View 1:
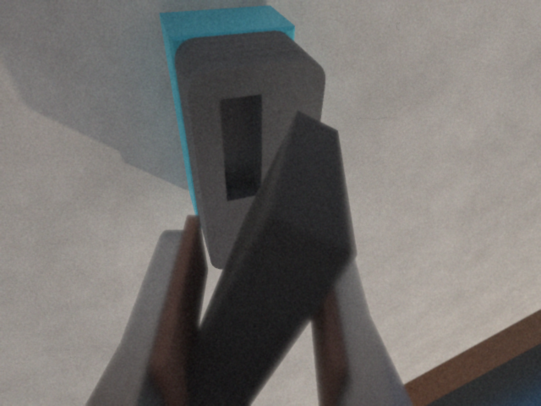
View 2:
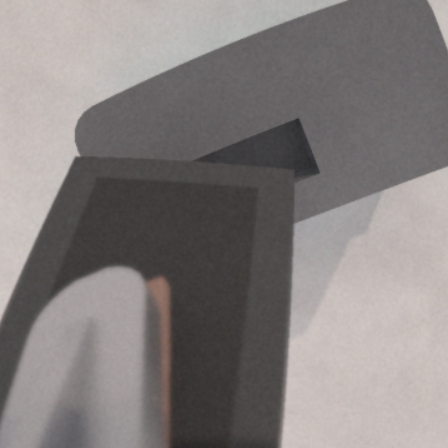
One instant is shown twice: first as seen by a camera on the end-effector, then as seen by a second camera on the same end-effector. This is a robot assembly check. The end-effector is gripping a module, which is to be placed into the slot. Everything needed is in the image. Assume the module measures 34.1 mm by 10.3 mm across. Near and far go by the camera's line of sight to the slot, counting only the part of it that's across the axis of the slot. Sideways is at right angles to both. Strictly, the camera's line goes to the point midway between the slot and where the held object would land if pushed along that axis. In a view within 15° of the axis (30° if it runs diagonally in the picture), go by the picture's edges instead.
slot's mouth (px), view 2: (227, 178)
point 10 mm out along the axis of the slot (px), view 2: (226, 186)
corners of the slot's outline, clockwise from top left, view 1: (218, 99), (262, 94), (261, 194), (226, 201)
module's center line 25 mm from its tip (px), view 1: (273, 232)
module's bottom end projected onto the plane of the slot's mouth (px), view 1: (258, 135)
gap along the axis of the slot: 22.7 mm
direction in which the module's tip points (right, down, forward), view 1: [0.13, -0.43, 0.89]
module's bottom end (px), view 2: (183, 186)
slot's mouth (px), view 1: (242, 152)
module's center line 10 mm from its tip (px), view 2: (172, 230)
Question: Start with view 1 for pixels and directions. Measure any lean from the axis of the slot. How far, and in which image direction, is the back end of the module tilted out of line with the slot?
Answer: 17° to the left
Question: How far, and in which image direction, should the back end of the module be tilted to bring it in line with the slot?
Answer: 17° to the right
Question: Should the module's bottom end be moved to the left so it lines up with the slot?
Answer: yes
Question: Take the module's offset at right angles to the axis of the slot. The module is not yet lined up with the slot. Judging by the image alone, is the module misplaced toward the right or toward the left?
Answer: Toward the right
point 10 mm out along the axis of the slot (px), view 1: (252, 172)
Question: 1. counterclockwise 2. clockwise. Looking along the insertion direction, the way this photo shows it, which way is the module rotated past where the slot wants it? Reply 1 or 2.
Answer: 2
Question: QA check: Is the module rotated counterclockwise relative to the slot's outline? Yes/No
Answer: No
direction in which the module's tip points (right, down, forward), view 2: [0.17, -0.80, 0.58]
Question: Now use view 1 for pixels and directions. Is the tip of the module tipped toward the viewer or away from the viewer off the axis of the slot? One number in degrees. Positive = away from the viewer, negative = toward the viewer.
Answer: 26
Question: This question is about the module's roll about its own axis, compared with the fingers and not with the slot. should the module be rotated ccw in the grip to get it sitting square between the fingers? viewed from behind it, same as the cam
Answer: yes
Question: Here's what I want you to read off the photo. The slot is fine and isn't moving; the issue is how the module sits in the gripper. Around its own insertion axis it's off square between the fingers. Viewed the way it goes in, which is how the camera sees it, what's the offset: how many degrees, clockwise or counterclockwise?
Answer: 25 degrees clockwise
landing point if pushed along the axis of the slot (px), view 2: (193, 166)
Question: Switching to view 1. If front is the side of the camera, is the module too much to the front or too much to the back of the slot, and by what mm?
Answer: Too much to the front, 3.0 mm.
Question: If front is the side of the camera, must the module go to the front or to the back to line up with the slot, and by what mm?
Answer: To the back, 3.0 mm.
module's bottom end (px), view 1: (285, 181)
